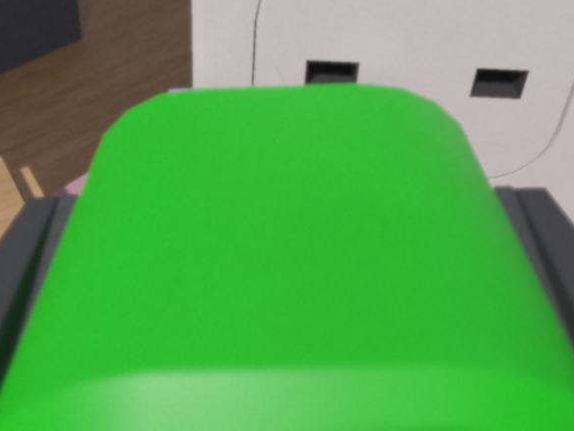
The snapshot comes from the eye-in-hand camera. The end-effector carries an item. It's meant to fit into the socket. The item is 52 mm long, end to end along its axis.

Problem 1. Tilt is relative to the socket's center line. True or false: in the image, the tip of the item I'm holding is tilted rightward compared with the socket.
False

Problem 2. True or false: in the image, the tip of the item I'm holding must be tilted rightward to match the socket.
True

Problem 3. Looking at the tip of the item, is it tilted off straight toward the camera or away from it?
Away

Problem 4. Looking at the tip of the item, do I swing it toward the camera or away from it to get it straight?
Toward

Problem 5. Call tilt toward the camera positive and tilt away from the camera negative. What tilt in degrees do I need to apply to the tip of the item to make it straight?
+5°

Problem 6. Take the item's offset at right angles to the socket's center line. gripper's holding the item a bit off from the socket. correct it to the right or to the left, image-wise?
to the right

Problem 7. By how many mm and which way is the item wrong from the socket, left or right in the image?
17.6 mm left

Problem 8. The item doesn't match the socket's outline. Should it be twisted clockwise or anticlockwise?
clockwise

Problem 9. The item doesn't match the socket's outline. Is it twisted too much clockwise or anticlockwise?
anticlockwise

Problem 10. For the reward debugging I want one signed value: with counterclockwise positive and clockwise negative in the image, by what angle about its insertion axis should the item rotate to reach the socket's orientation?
-5°
